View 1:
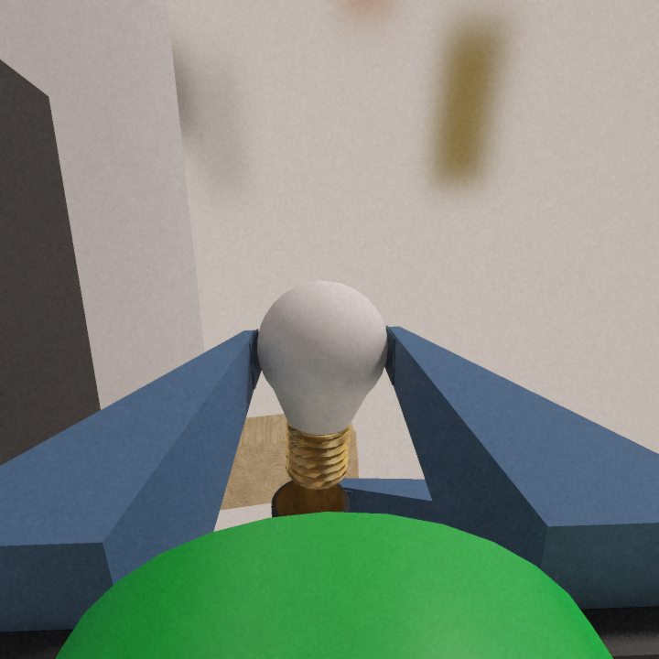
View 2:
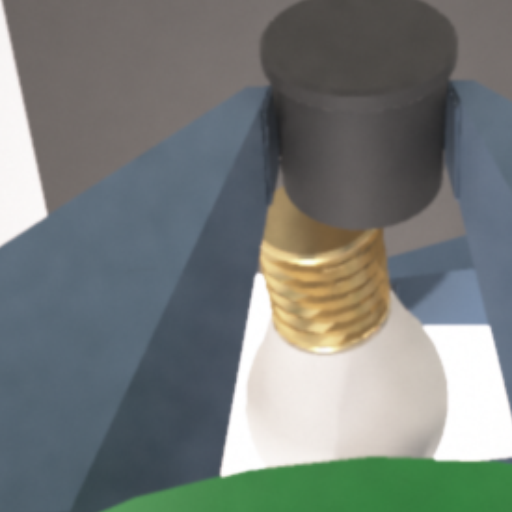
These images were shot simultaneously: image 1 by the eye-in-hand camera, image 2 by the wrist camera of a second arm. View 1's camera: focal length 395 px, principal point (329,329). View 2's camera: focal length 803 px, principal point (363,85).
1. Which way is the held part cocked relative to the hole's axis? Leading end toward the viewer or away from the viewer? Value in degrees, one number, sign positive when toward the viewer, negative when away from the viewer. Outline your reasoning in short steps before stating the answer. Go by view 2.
Leading end at (315,212)
50 mm back along its center line: (344,380)
If it were straight, that would be at (328,368)
The difference has a component of 12.9 px toward the viewer
At about 3.77 px/mm, that's 12.9 / 3.77 = 3.4 mm
Its tail end leans asin(3.4 / 50) = 4° that way, so its leading end points away from the viewer
=> -4
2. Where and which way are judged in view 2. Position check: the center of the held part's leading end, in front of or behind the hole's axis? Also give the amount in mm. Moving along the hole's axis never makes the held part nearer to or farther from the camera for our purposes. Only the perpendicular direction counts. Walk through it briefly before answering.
View 2: leading end at (315,212), hole at (362,173)
View 1: leading end at (316,468), hole at (310,500)
Let g be the gap along the axis, d the offset away from view 2's camera, and s the offset to the right in view 2
s ≈ -9.6 mm
In view 2 it looks 7.4 mm out along the axis: 0.75 g - 0.66 d - 0.03 s = 7.4
In view 1 it looks 3.0 mm across the axis (right is positive): -1.0 d - 0.08 s = 3.0
Solving: g = 7.5 mm, d = -2.2 mm
=> In front, 2.2 mm
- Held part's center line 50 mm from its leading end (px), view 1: (322,359)
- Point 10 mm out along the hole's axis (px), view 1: (309,478)
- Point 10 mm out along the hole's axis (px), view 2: (363,211)
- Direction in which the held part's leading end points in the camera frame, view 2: [-0.10, -0.85, -0.52]
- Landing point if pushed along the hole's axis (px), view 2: (313,184)
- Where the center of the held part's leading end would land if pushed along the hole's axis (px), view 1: (316,484)
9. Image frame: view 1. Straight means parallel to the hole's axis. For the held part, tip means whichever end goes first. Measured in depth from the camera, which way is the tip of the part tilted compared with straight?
Away from the camera
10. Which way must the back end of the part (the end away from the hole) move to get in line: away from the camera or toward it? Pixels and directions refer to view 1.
Away from the camera
